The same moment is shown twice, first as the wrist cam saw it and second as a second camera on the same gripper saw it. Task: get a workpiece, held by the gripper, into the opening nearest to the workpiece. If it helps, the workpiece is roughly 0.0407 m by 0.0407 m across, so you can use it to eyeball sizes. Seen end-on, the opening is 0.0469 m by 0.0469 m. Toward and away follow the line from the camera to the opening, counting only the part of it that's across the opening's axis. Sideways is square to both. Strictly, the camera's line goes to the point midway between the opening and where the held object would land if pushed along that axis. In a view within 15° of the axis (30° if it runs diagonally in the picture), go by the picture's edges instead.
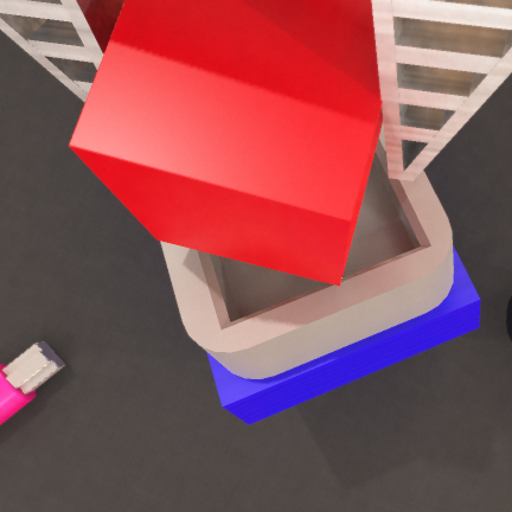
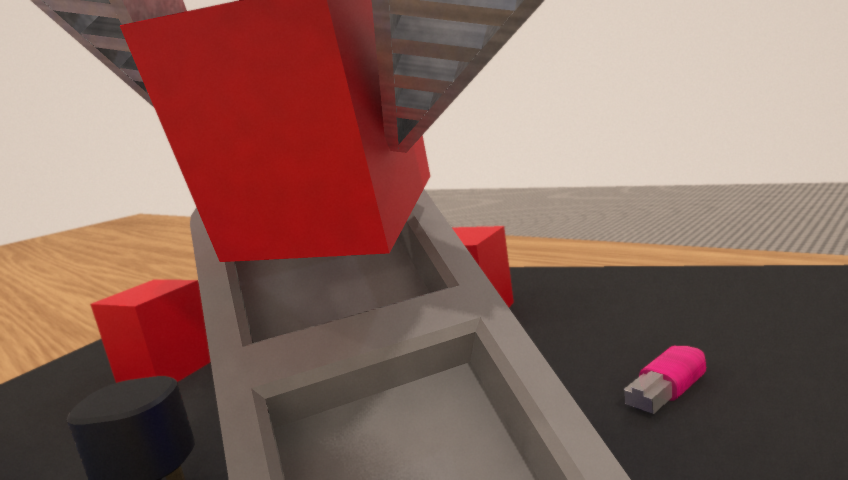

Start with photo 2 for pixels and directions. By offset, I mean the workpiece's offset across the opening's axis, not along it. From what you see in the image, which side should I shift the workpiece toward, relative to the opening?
The left
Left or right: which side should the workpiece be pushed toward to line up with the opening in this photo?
left
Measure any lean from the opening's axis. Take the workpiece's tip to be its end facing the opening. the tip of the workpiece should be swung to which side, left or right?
left
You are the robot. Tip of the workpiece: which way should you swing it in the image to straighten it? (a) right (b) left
b
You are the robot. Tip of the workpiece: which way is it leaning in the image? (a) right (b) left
a
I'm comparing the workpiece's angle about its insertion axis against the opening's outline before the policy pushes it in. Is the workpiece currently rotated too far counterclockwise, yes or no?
No.
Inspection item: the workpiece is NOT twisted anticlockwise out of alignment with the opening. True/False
True
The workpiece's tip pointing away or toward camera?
toward
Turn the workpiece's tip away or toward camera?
away
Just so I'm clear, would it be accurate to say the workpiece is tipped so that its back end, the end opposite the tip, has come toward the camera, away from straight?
No
